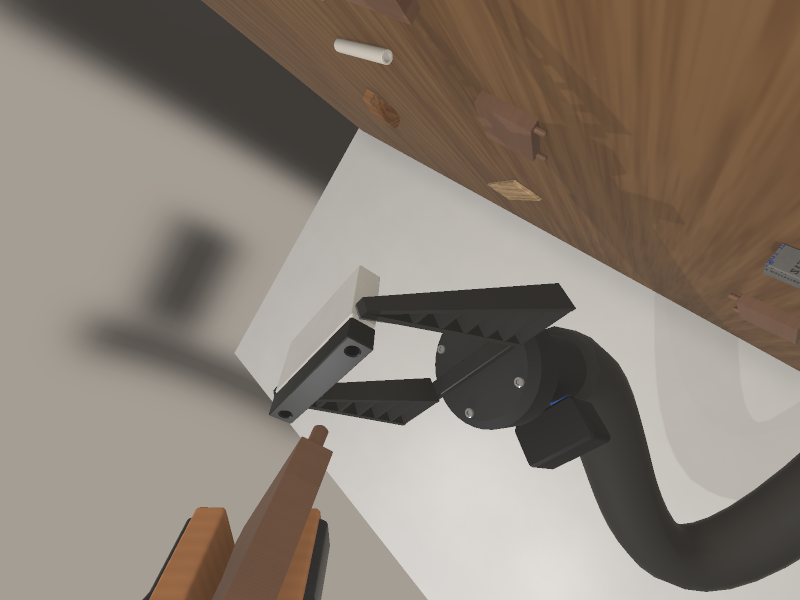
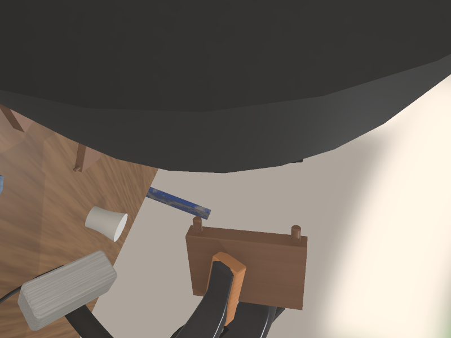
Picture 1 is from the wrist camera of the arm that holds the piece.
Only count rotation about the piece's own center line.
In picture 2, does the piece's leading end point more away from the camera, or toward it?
toward

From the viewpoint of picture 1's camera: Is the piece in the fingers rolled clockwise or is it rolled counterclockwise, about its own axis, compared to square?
clockwise
